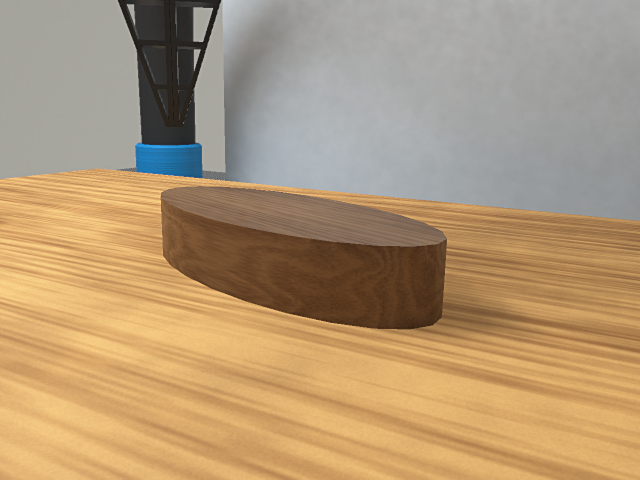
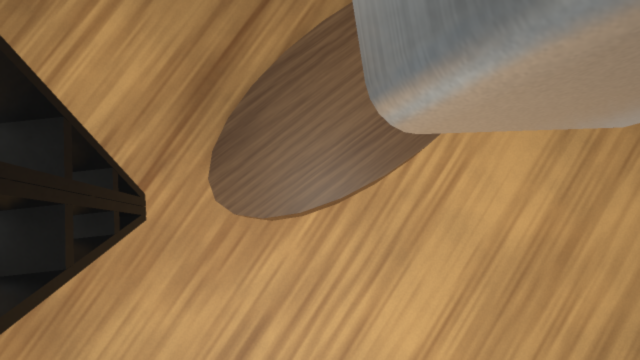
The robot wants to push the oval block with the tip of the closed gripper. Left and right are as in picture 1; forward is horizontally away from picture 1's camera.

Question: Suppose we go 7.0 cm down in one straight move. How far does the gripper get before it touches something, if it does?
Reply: About 6.6 cm
